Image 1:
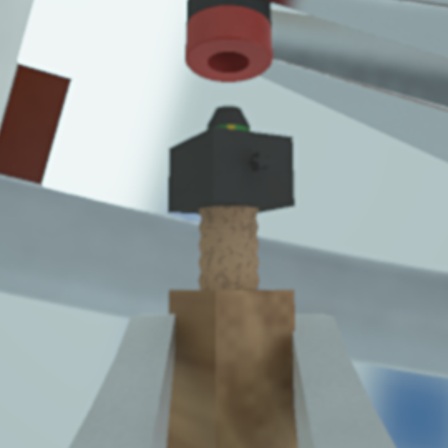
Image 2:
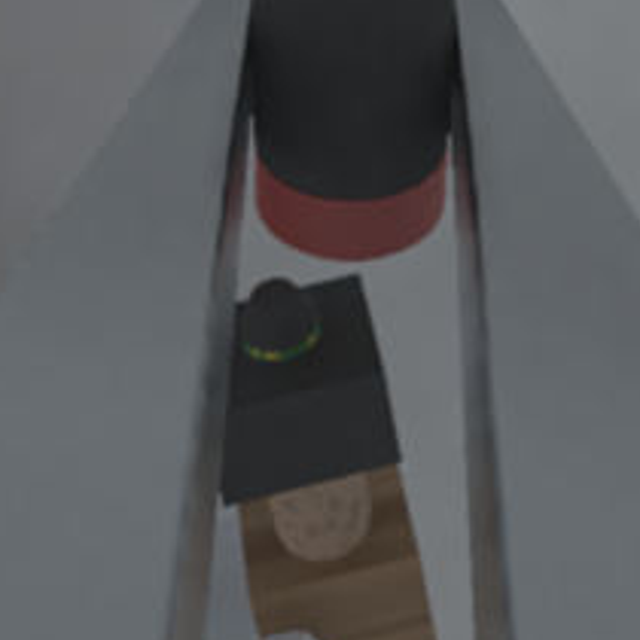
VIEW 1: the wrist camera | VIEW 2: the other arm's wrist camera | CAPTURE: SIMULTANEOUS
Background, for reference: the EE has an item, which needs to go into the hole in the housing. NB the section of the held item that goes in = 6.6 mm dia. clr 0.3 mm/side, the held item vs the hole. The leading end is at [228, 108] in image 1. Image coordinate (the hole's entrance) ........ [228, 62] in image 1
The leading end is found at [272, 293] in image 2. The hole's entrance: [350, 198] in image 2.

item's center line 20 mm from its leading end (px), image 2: [313, 472]
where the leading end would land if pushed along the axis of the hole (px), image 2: [271, 180]
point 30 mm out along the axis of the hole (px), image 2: [346, 467]
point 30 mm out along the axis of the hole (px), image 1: [227, 238]

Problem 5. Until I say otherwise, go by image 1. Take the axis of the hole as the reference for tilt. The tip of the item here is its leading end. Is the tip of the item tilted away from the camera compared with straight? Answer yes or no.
no

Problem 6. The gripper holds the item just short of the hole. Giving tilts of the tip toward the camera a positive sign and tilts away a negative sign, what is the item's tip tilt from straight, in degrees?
+10°
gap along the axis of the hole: 12 mm
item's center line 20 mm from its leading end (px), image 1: [228, 244]
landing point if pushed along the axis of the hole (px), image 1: [228, 40]

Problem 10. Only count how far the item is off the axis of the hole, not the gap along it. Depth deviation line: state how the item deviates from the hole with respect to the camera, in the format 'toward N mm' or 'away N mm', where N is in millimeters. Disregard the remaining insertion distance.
toward 7 mm

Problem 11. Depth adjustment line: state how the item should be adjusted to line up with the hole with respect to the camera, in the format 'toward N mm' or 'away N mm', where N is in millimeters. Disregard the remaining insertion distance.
away 7 mm

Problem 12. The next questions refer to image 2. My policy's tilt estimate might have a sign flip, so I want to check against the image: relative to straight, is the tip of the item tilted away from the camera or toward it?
The tip is tilted away from the camera.
